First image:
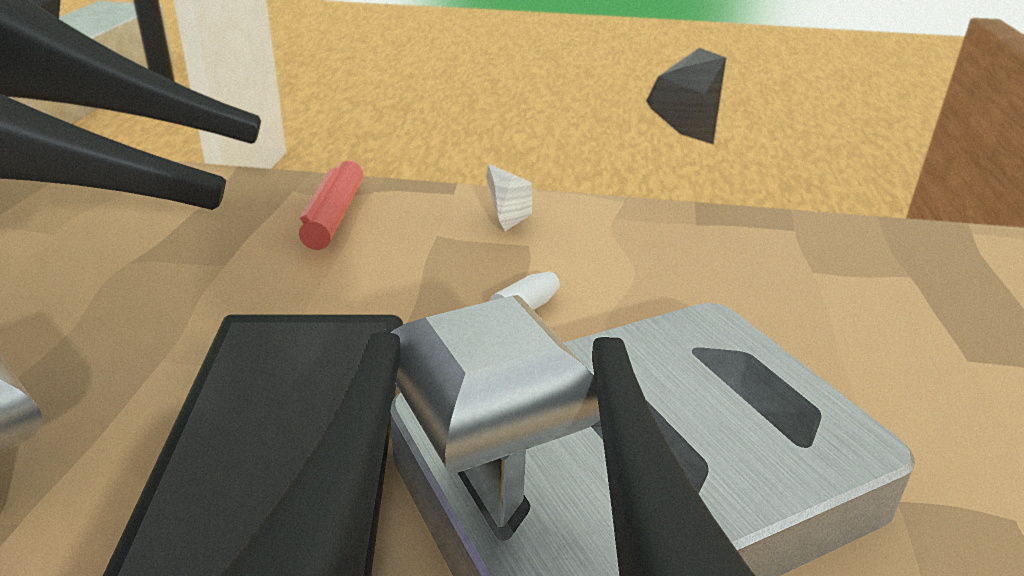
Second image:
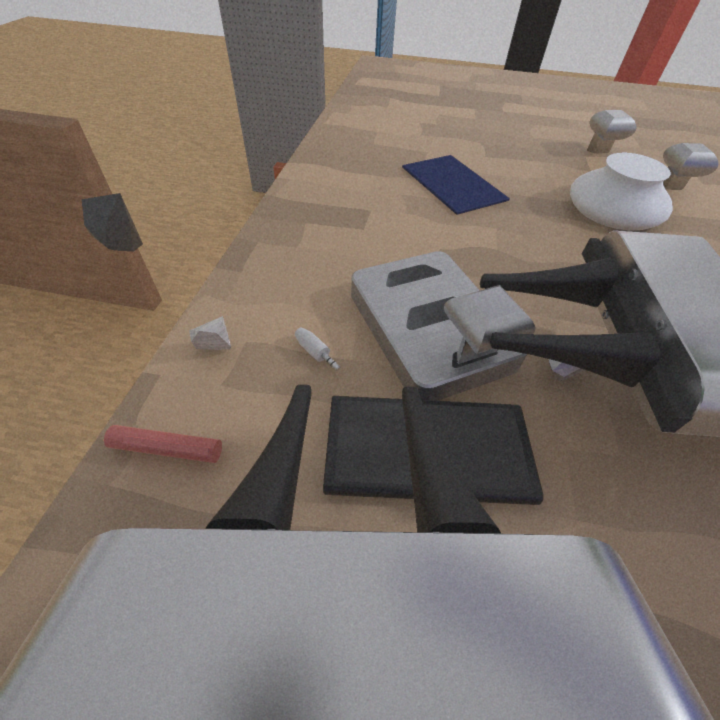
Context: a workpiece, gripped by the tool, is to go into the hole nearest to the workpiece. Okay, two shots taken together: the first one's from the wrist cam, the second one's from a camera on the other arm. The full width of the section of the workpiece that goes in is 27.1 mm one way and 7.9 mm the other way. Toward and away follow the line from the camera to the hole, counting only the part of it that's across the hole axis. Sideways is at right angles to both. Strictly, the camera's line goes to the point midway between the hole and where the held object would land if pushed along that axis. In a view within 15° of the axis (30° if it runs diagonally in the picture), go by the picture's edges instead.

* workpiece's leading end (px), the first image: (488, 478)
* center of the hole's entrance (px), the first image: (490, 483)
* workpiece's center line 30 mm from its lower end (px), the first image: (489, 362)
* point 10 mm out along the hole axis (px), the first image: (490, 448)
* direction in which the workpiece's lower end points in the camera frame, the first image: [-0.02, 0.85, 0.53]
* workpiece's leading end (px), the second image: (474, 352)
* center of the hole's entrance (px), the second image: (471, 354)
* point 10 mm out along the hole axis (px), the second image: (476, 342)
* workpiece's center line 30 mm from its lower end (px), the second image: (490, 313)
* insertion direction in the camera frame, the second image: [-0.04, 0.63, 0.78]
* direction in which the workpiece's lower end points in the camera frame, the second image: [-0.04, 0.63, 0.78]
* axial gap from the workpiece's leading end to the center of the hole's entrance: 2.5 mm
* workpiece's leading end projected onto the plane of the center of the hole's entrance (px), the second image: (473, 355)
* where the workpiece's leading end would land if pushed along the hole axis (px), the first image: (488, 487)
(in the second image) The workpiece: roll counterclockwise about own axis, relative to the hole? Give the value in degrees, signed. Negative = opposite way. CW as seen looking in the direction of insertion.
0
